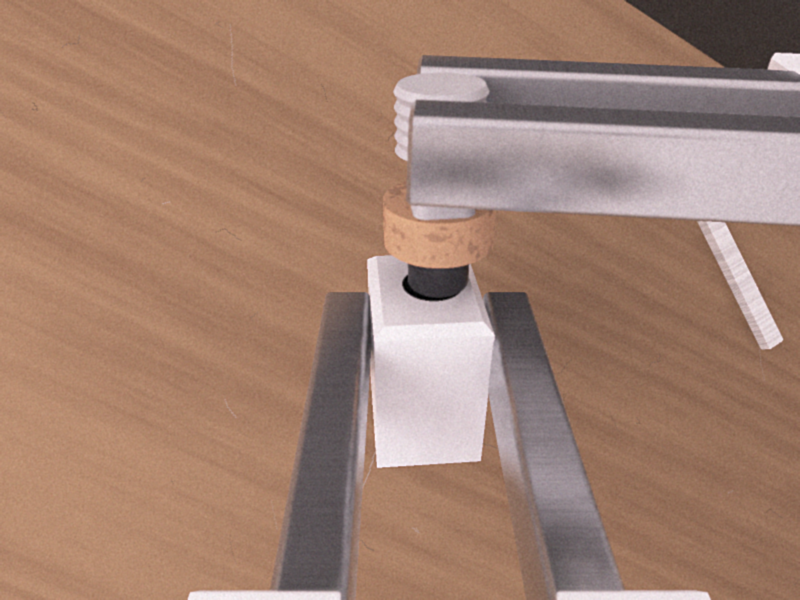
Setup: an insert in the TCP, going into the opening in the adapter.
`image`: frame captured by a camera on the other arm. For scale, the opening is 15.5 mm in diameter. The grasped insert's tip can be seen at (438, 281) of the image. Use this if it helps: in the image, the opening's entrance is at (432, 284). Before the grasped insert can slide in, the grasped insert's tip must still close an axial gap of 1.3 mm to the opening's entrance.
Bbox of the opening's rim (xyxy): [402, 268, 463, 301]
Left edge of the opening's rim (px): (402, 282)
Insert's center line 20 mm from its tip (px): (439, 209)
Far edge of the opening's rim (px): (433, 268)
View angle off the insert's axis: 59 degrees
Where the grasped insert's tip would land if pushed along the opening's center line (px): (437, 286)

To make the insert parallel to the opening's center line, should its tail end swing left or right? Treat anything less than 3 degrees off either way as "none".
none

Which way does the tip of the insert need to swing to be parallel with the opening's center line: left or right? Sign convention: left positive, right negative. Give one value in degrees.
1

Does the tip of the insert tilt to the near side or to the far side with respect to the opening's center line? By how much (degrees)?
2 degrees to the near side

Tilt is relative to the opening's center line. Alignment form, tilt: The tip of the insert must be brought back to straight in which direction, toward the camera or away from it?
The tip must be brought back 2° away from the camera.

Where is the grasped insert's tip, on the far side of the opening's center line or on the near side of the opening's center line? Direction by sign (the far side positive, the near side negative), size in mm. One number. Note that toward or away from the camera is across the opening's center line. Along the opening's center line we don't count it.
-1
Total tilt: 2 degrees
